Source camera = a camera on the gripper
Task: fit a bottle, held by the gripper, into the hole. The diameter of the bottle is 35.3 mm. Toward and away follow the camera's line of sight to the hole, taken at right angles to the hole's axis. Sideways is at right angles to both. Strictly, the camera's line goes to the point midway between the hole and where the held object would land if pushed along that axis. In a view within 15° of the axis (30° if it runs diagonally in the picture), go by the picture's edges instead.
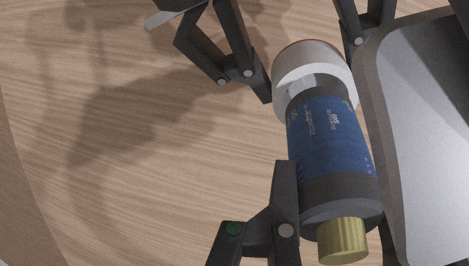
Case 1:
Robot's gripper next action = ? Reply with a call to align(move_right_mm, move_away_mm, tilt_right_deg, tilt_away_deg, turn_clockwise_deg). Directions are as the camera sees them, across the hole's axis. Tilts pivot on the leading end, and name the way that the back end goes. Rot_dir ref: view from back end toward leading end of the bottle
align(0.2, 0.1, 0, 0, 0)
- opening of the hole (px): (316, 101)
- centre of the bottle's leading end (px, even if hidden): (318, 111)
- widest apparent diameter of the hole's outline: 66 px
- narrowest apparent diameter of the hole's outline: 52 px
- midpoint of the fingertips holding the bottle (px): (335, 173)
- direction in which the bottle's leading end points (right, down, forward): [0.08, -0.71, 0.70]
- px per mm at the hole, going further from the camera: 1.4
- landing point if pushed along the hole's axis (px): (316, 101)
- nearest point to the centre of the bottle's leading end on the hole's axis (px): (319, 111)
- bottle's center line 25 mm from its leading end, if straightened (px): (326, 148)
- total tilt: 0°
